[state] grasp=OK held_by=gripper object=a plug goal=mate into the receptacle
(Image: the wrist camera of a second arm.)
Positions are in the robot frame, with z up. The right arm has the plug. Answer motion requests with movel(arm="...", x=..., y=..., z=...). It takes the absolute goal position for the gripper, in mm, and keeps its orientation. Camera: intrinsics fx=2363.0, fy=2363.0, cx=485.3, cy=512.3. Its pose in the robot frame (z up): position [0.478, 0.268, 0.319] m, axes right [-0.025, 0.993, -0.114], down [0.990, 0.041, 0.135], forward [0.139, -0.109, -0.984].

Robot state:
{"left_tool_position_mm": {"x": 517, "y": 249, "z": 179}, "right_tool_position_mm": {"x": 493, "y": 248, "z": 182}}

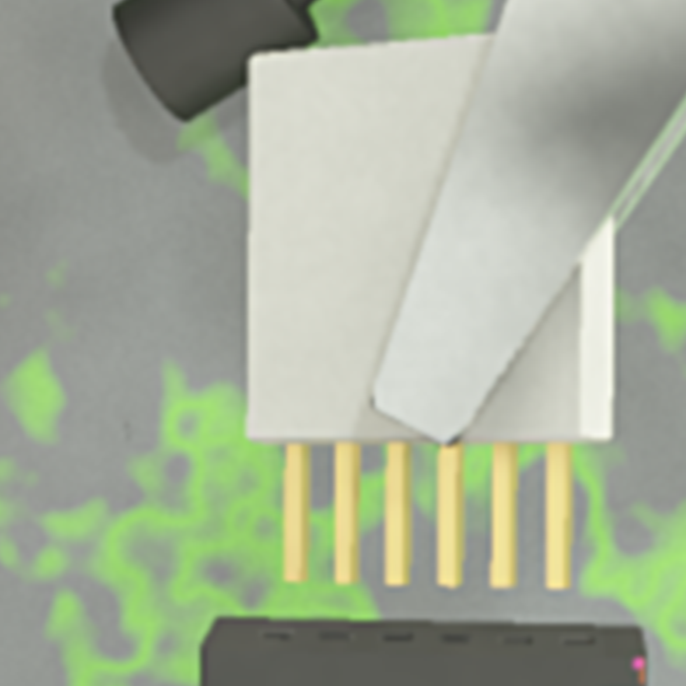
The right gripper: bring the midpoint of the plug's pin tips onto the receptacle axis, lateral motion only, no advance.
movel(arm="right", x=493, y=249, z=186)
